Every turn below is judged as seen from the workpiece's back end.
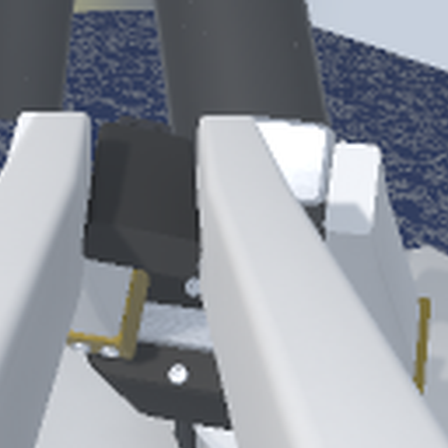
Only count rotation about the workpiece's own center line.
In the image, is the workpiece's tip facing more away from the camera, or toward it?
Away
